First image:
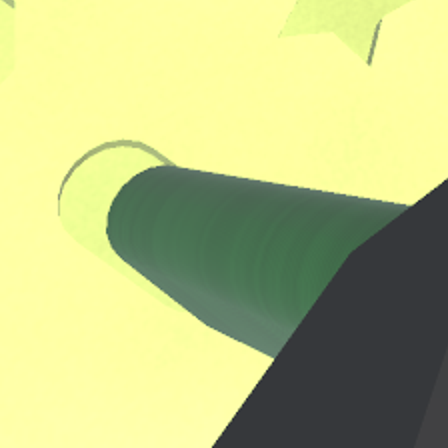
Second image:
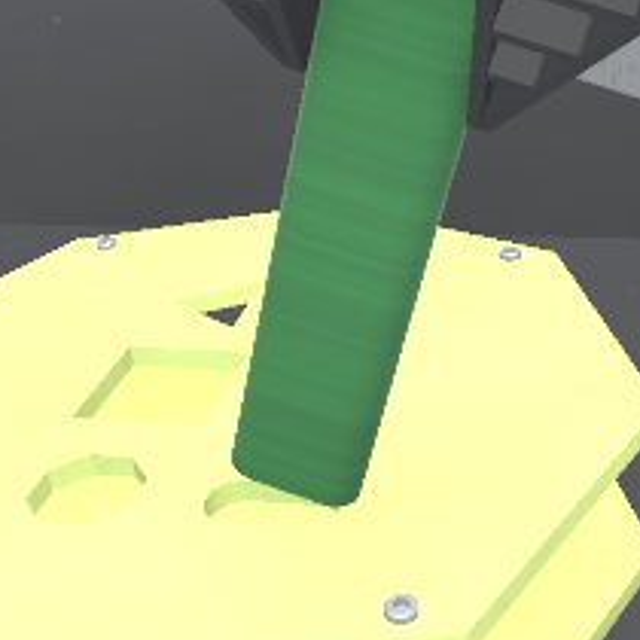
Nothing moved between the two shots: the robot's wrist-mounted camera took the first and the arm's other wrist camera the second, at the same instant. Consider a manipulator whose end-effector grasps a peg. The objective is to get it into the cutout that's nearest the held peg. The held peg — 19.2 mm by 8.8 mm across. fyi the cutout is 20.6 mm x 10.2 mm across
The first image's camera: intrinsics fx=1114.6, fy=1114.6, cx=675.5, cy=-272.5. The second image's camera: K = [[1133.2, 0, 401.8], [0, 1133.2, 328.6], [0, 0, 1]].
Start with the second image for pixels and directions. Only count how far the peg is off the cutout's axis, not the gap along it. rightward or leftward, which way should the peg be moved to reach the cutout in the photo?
leftward
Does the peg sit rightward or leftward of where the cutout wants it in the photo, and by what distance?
Rightward, 4.2 mm
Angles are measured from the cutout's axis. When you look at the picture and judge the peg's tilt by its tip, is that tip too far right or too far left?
The tip is too far left.
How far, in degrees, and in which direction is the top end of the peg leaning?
16° to the right
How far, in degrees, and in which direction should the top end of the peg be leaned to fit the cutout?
16° to the left
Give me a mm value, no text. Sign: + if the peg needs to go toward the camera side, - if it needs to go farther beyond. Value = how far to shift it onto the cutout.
-2.1
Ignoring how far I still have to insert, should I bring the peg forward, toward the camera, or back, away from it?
I should bring it back.
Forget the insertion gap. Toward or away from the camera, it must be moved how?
Away from the camera
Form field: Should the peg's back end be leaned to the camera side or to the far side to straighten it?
The back end should be leaned 8° to the far side.
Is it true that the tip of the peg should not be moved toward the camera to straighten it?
No
